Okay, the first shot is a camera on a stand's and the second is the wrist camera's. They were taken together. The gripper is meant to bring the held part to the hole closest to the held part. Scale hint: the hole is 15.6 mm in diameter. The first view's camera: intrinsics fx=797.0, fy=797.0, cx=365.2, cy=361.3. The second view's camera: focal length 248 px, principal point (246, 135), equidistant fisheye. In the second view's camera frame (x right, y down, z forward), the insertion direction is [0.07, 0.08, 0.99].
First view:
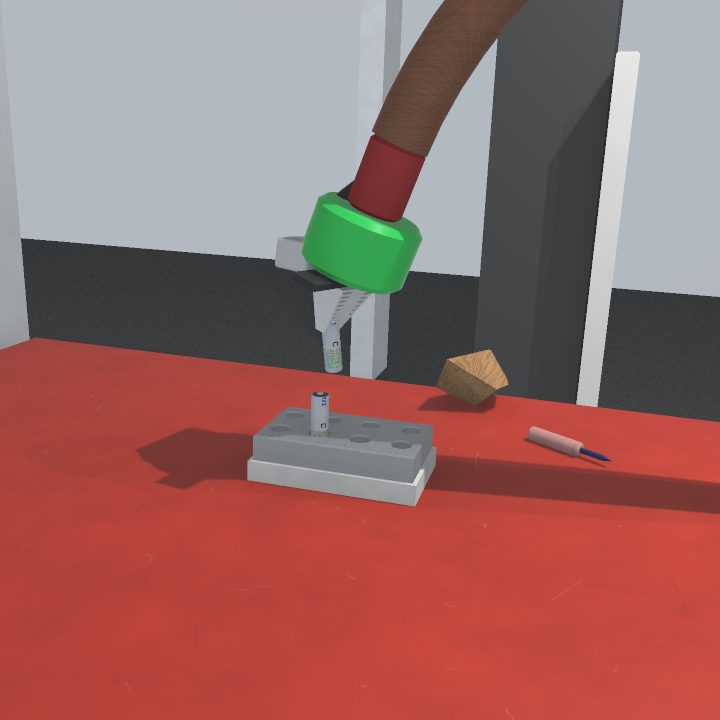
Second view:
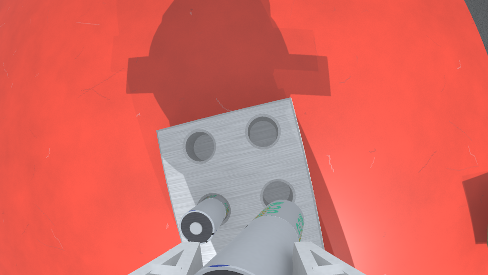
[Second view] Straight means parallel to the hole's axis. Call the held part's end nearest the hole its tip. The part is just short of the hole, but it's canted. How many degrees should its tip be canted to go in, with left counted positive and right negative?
+12°

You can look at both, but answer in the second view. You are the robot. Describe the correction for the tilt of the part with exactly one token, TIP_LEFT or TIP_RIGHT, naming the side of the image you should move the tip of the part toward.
TIP_LEFT

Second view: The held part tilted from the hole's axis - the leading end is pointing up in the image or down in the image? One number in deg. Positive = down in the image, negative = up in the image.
-1

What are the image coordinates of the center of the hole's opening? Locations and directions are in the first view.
(332, 419)

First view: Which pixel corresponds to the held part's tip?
(333, 369)

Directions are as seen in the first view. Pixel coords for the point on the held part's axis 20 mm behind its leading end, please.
(332, 347)

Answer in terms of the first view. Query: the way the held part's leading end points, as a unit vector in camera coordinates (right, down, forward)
[0.06, 0.89, 0.46]

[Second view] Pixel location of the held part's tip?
(282, 220)

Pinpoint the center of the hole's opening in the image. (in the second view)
(277, 196)

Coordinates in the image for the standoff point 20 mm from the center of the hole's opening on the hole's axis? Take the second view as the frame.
(280, 204)

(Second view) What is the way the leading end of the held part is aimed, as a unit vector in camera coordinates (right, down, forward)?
[0.28, 0.07, 0.96]

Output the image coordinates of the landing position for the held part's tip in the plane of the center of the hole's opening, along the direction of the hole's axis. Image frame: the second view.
(276, 197)

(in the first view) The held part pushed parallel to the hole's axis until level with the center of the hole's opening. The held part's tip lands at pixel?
(332, 419)

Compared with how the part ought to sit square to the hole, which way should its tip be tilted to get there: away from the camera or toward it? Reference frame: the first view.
Toward it

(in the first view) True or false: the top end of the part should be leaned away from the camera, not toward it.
True
